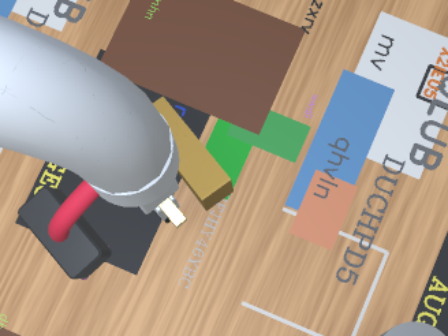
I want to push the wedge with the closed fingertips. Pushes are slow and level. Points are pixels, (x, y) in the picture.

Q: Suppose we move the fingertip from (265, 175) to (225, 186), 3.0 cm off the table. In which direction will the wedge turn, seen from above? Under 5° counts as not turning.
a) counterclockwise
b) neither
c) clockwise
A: c
